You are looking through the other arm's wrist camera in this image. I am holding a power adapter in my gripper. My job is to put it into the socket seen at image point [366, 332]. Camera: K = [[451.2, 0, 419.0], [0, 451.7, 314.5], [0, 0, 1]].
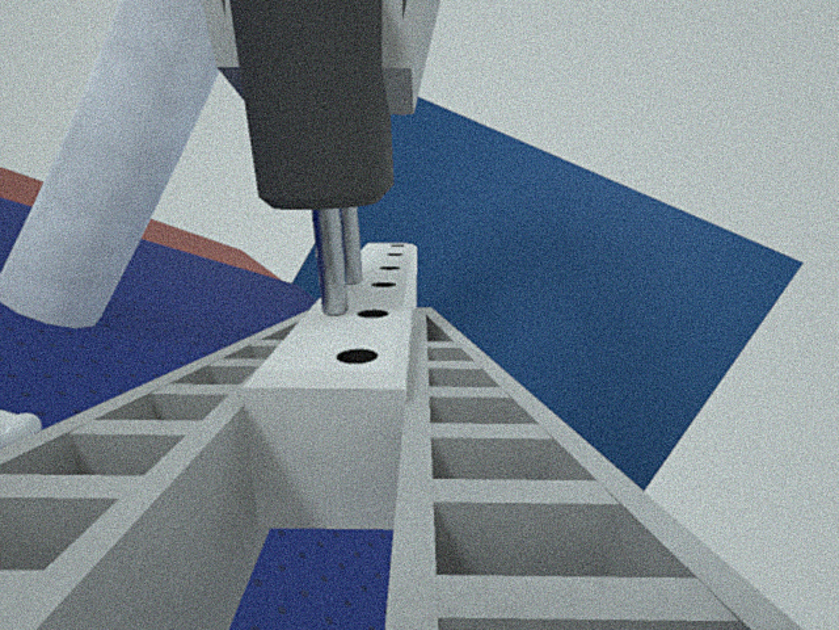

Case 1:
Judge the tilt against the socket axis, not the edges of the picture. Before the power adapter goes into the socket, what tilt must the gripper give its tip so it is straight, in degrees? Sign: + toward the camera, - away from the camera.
+2°

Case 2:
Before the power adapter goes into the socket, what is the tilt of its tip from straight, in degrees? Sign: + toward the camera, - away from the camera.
-2°

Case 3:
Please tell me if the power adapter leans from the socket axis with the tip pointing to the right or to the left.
Right

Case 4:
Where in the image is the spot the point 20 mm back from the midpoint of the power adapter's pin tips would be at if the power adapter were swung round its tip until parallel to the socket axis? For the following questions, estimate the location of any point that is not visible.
(340, 184)

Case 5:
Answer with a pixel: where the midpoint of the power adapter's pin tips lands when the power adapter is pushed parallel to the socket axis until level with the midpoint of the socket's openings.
(345, 299)

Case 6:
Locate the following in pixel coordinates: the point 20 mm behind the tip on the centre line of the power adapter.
(334, 184)

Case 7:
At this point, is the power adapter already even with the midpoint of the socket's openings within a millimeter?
Yes

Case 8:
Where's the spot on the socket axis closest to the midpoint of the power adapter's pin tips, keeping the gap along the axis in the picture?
(366, 327)

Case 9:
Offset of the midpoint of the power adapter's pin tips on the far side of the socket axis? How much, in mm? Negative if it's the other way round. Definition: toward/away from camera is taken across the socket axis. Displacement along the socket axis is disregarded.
19.1

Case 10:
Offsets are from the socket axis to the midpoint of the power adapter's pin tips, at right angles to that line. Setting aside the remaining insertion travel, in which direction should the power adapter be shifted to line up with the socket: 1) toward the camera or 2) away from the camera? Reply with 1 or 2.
1

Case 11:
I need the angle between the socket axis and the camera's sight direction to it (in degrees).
71

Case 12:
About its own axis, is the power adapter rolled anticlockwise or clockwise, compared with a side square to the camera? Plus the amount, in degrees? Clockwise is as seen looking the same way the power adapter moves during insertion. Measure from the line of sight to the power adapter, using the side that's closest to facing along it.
11° clockwise

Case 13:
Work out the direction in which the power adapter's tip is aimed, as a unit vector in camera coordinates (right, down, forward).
[0.03, 0.94, 0.33]

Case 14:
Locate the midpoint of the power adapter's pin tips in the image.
(345, 296)

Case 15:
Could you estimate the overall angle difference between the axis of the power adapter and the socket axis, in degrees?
4
